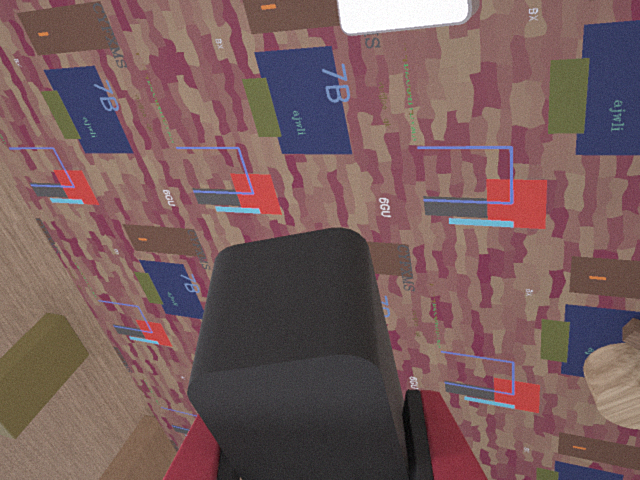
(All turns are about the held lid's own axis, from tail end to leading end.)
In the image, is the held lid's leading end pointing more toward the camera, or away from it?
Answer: away

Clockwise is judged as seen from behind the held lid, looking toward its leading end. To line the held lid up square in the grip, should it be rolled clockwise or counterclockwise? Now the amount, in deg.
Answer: clockwise, 13°
